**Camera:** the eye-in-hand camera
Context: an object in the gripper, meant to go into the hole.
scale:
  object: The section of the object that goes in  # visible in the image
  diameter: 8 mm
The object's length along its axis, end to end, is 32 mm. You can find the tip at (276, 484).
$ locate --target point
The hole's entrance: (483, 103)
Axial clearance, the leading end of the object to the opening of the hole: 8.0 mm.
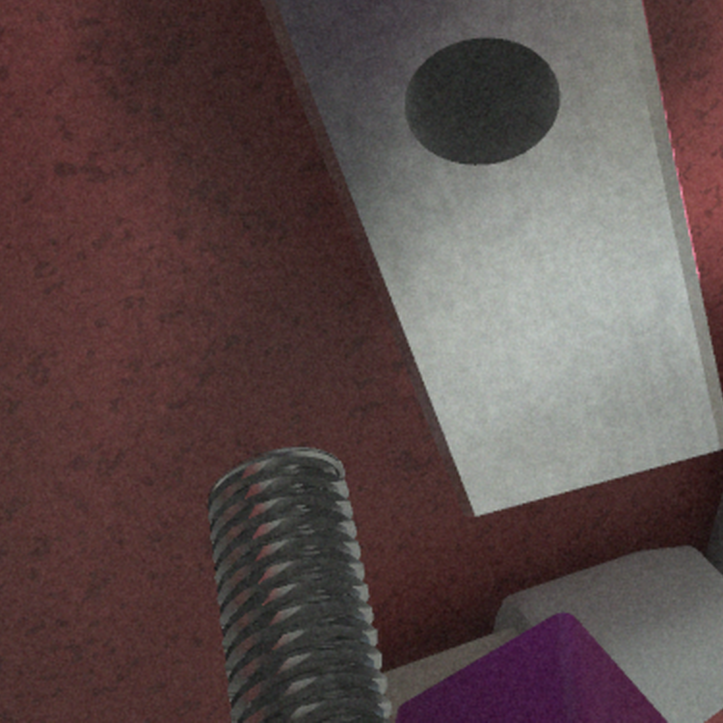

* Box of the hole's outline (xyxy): [405, 38, 559, 165]
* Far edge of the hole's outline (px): (481, 165)
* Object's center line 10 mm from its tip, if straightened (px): (265, 638)
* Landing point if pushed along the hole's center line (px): (283, 382)
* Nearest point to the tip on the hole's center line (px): (494, 190)
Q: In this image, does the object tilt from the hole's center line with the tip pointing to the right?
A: No
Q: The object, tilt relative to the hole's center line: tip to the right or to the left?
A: Left
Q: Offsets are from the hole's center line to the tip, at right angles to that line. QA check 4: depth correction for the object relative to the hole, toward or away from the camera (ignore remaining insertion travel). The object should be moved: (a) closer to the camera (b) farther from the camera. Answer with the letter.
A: a
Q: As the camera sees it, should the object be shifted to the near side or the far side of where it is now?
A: the near side
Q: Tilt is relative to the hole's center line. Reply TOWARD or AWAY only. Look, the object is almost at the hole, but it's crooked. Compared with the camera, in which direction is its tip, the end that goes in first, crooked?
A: TOWARD
